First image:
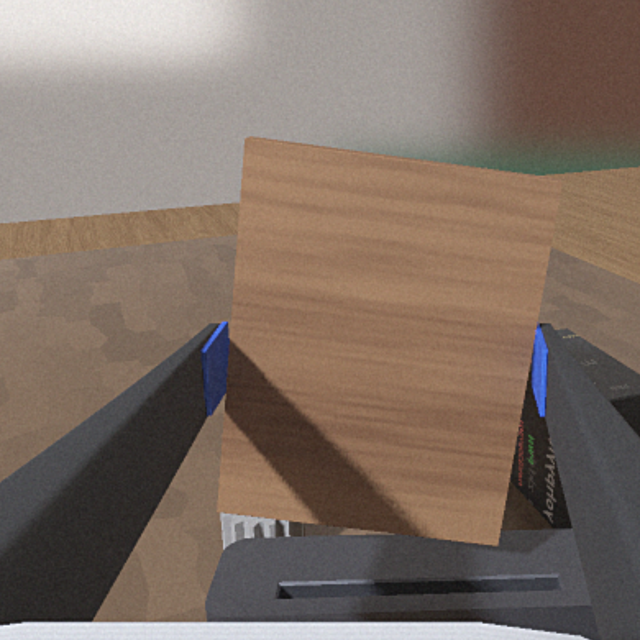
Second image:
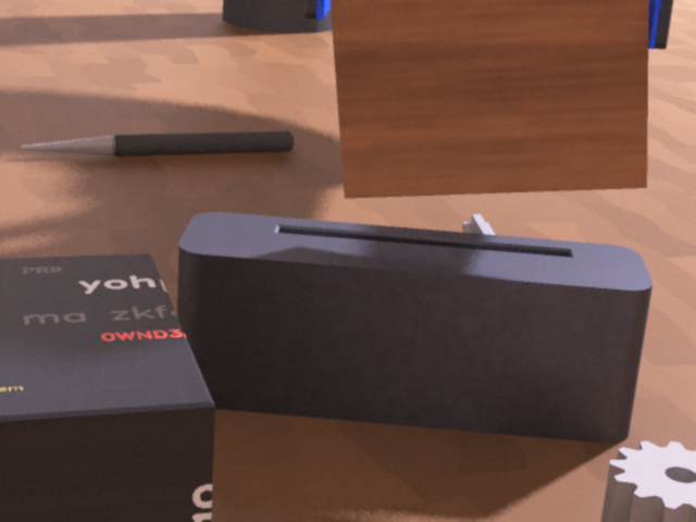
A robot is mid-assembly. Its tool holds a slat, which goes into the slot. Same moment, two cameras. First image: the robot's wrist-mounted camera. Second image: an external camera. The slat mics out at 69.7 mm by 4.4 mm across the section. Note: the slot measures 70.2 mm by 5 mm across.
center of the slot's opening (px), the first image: [420, 586]
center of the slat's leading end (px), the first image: [359, 524]
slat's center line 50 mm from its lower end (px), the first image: [382, 337]
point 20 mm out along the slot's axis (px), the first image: [419, 516]
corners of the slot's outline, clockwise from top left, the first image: [280, 583], [557, 575], [561, 588], [277, 597]
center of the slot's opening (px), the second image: [423, 240]
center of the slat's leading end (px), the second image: [493, 190]
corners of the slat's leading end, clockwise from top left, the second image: [346, 193], [645, 182], [647, 188], [344, 198]
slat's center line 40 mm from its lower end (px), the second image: [488, 19]
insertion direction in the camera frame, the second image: [-0.07, 0.94, 0.35]
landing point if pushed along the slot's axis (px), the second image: [486, 251]
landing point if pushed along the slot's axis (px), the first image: [360, 576]
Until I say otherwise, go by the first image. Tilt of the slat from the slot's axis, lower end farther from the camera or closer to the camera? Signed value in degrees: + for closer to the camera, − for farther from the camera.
0
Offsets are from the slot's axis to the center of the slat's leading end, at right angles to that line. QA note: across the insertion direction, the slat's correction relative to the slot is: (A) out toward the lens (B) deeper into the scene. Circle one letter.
A
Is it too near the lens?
No
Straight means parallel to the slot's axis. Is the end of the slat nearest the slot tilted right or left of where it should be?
left
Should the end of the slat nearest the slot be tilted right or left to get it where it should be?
right
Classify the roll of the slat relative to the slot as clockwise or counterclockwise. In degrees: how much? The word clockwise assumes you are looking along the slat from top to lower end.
clockwise, 3 degrees
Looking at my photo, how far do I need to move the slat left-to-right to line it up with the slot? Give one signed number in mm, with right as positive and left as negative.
+15 mm
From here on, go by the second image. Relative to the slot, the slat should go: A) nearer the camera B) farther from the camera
B
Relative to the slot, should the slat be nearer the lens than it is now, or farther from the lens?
Farther
